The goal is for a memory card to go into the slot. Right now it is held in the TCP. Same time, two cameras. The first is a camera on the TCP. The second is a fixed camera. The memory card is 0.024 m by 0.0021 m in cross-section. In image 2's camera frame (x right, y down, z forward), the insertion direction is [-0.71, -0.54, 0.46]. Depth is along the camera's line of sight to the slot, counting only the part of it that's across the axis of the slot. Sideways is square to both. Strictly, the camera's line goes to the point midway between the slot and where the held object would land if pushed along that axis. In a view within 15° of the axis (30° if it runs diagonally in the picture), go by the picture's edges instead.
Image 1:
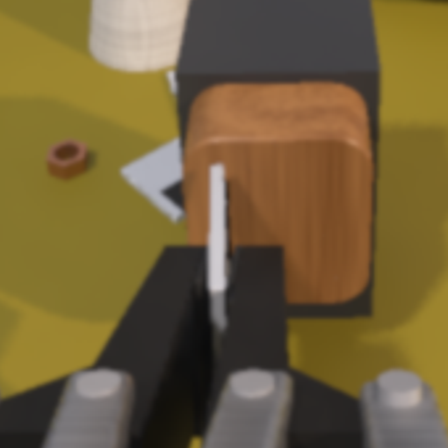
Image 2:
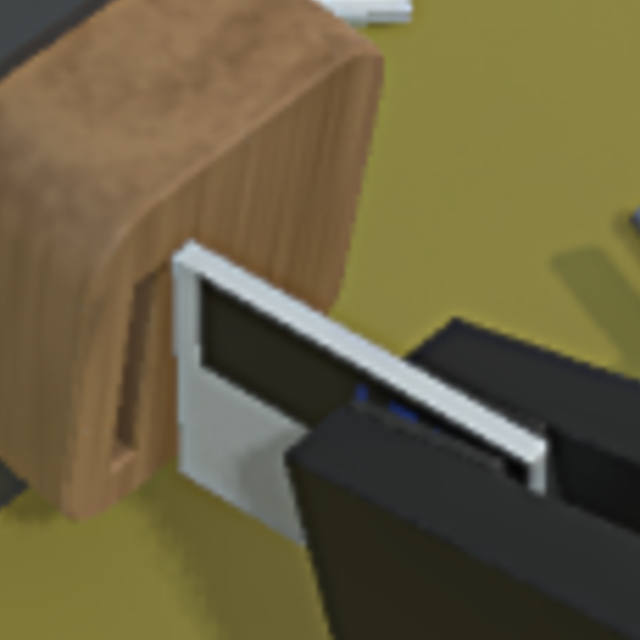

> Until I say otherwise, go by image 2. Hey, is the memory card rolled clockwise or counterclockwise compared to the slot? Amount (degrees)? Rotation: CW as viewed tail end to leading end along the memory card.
0°

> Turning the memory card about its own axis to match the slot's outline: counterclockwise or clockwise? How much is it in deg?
0°

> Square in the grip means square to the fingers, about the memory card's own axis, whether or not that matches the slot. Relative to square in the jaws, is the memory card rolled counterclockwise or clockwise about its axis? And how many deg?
counterclockwise, 1°

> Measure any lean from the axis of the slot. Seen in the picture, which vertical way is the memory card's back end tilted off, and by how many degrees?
Up, 9°

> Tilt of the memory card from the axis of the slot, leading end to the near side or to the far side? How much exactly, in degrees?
far side, 5°

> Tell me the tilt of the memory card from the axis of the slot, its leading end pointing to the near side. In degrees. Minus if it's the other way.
-5

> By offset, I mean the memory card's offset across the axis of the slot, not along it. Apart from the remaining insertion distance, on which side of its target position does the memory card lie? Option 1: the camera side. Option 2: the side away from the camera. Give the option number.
1

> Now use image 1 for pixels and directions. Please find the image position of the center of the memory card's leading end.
(219, 224)

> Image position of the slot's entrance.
(223, 233)

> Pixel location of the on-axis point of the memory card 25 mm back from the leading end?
(220, 324)

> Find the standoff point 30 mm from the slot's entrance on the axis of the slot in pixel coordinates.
(210, 377)

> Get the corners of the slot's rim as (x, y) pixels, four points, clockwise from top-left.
(213, 181), (227, 181), (233, 282), (219, 282)

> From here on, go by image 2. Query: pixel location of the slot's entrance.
(135, 372)

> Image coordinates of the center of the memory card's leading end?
(184, 358)

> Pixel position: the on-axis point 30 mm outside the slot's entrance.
(424, 618)

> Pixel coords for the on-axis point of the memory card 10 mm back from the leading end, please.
(288, 420)

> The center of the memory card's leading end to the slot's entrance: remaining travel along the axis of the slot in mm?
4.5 mm

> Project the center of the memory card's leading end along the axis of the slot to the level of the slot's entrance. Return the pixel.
(141, 322)

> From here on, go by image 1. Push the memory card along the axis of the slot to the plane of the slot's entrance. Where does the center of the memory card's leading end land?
(221, 206)
